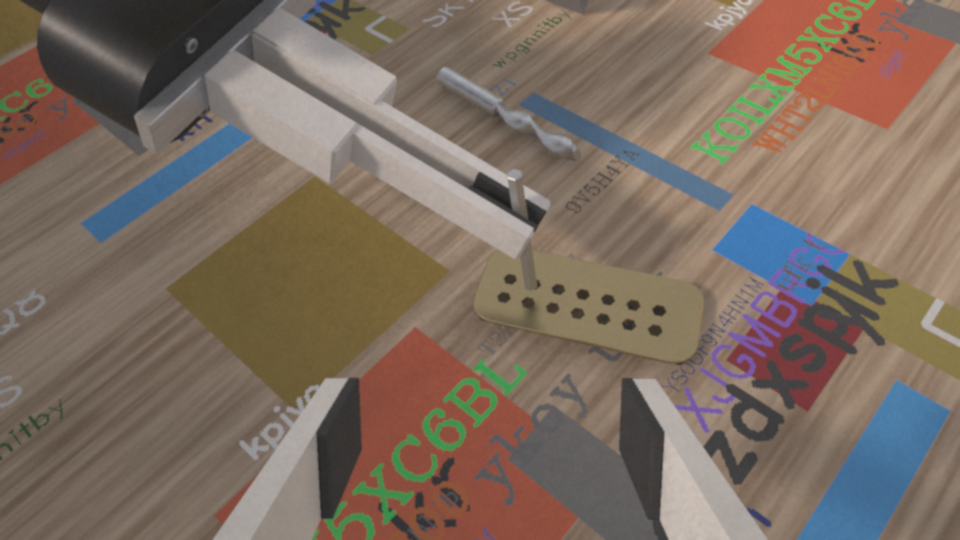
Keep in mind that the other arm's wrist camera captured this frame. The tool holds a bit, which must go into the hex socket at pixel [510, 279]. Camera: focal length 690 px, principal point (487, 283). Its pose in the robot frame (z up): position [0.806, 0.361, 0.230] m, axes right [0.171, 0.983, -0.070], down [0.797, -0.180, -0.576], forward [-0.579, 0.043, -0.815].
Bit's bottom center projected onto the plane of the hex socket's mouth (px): (531, 296)

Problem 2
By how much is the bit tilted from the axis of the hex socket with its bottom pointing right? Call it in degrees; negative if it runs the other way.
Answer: 4

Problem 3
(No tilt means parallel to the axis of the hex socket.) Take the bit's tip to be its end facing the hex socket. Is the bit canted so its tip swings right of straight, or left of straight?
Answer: Right

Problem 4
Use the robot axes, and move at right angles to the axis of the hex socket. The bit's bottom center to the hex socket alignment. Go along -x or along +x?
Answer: -x

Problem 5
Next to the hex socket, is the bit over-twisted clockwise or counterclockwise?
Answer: clockwise

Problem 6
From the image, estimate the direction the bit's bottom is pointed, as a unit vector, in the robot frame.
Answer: [0.04, 0.06, -1.00]

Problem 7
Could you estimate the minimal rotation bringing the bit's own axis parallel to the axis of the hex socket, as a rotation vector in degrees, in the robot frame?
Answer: [-4, 2, 0]
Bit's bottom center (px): (531, 286)

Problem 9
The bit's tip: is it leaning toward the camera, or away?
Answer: toward

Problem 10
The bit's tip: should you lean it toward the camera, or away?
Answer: away
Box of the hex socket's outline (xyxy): [503, 273, 516, 284]
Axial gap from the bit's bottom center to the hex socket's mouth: 7.1 mm
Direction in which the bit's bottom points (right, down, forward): [0.14, 0.60, 0.79]

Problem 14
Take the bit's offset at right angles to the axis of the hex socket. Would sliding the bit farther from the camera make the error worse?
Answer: No

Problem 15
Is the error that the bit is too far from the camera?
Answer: No
